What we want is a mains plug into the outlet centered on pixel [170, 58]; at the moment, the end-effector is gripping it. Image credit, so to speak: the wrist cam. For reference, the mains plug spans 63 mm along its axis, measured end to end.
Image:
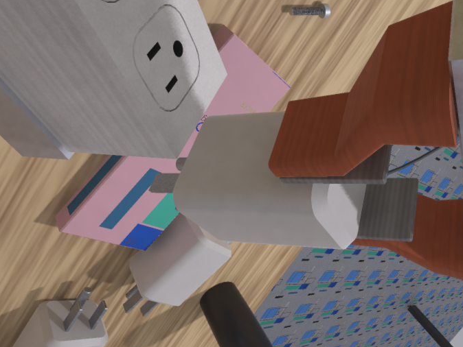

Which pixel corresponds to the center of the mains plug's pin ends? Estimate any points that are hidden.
(172, 179)
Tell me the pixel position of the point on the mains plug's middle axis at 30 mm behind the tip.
(249, 179)
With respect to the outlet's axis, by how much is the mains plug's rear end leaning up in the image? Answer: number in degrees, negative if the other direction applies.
5
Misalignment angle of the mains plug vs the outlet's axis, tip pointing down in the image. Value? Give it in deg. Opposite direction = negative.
5
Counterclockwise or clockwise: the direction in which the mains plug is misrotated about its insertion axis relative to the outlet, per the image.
counterclockwise
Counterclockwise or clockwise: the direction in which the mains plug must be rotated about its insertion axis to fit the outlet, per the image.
clockwise
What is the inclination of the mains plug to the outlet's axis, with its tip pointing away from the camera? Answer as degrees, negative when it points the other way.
9
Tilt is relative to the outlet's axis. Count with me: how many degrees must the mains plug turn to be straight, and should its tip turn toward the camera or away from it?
9 degrees, toward the camera.
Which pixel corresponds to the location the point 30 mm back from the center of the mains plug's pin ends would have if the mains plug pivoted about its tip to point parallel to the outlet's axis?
(257, 185)
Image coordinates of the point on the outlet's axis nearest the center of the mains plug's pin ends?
(178, 59)
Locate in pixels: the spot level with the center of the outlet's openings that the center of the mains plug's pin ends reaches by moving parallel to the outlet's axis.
(164, 178)
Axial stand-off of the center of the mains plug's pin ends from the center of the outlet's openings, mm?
3 mm
